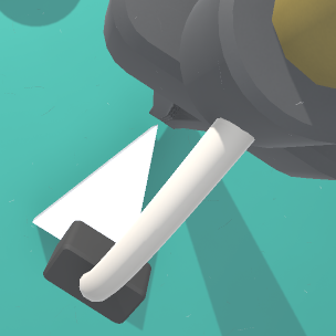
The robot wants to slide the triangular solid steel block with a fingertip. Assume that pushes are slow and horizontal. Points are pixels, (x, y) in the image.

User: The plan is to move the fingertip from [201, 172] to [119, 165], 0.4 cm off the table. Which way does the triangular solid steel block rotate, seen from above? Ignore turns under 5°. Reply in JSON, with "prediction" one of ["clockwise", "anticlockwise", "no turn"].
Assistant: {"prediction": "anticlockwise"}
